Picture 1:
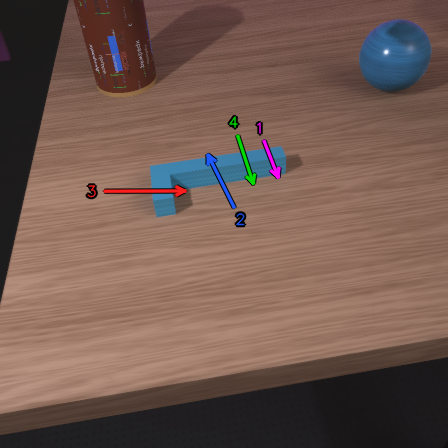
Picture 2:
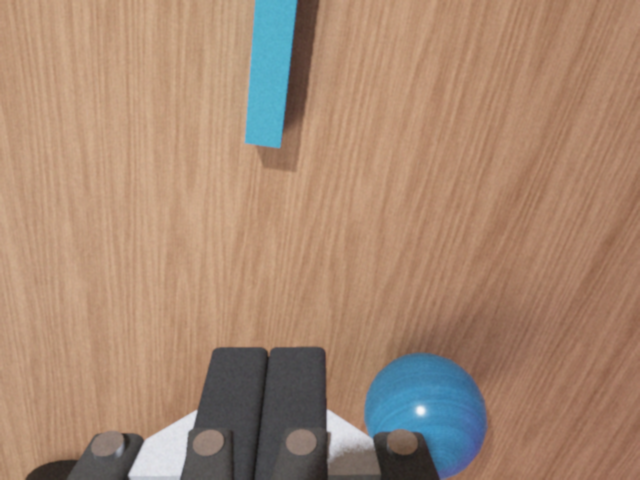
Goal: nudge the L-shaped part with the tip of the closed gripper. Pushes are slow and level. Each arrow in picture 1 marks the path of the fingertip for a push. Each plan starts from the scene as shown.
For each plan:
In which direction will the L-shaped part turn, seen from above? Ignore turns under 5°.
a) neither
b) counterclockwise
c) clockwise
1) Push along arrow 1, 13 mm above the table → c
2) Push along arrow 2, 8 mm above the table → b
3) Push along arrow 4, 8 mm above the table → c
